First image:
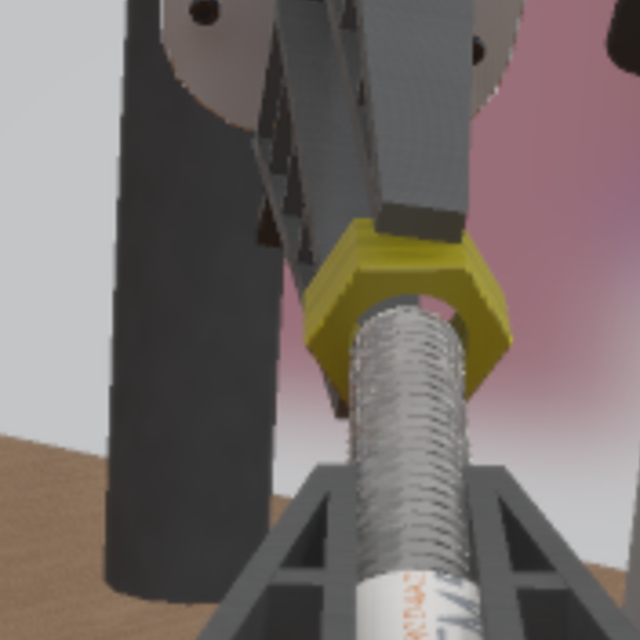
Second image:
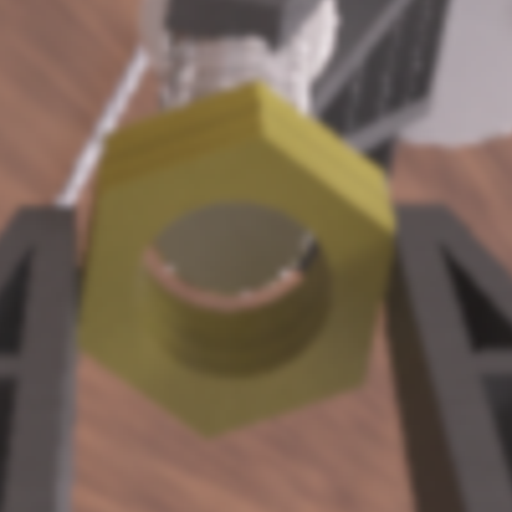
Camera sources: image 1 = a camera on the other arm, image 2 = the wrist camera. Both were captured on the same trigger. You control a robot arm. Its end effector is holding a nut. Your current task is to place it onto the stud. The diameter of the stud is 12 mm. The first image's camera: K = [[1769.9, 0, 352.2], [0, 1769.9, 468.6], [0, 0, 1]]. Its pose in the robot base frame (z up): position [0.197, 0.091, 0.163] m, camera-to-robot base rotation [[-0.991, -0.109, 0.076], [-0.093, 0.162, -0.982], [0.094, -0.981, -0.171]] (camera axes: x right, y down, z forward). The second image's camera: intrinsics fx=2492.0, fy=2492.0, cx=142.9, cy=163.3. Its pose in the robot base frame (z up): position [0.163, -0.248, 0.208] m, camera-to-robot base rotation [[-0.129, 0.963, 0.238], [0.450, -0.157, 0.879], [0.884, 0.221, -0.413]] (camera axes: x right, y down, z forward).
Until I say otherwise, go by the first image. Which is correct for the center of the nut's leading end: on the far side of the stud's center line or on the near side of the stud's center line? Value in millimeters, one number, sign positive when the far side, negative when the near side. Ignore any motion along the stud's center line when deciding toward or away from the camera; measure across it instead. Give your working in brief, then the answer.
The first image: leading end at [409, 345], stud at [405, 353]
The second image: leading end at [229, 225], stud at [229, 221]
Let g be the gap along the axis, d the offset away from the first image's camera, and s the offset to the right in the first image
s ≈ 0.4 mm
In the first image it looks 0.8 mm out along the axis: 0.52 g - 0.85 d = 0.8
In the second image it looks 0.0 mm across the axis (right is positive): -0.98 d + 0.2 s = 0.0
Solving: g = 1.7 mm, d = 0.1 mm
Final answer: 0.1
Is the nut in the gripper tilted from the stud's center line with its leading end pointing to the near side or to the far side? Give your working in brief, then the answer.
Leading end at [409, 345]
10 mm back along its center line: [403, 294]
If it were straight, that would be at [407, 298]
The difference has a component of 4.4 px to the near side
At about 7.94 px/mm, that's 4.4 / 7.94 = 0.6 mm
Its back end leans asin(0.6 / 10) = 3° that way, so its leading end points to the far side
Final answer: Far side
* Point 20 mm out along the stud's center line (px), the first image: [403, 262]
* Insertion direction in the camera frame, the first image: [-0.01, 0.57, -0.82]
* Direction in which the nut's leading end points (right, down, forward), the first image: [0.04, 0.62, -0.79]
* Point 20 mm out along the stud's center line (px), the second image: [225, 340]
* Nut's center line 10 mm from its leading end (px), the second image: [234, 290]
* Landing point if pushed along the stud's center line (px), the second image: [229, 216]
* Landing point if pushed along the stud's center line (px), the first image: [409, 354]
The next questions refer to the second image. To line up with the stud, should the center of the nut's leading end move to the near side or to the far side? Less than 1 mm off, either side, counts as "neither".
neither
